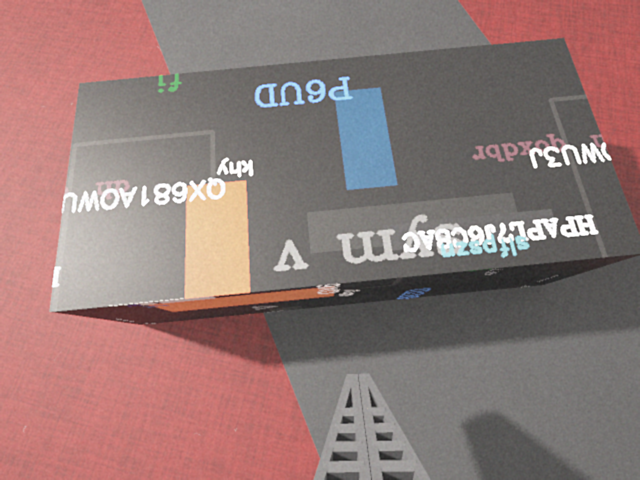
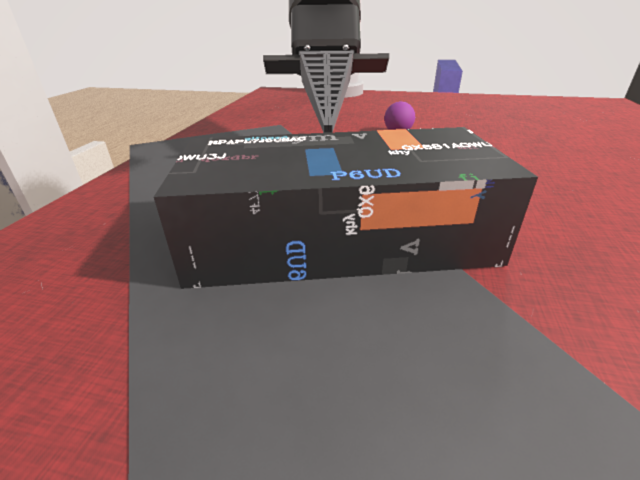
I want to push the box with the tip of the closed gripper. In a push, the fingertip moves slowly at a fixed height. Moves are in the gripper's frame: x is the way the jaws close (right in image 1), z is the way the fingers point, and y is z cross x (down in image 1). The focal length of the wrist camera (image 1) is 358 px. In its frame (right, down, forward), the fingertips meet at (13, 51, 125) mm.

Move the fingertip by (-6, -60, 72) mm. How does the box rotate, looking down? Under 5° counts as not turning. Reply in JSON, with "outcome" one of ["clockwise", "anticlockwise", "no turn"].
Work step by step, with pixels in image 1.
The push goes from (357, 385) to (333, 148).
In image 1, it goes mostly up.
The center of mass is at (333, 193). Projected to the push's height, it's at (334, 169).
The push's line passes through the center of mass.
Pushing up, through the center of mass, slides it with almost no turn.
Answer: {"outcome": "no turn"}

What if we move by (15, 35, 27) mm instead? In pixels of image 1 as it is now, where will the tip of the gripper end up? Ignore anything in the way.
(382, 380)
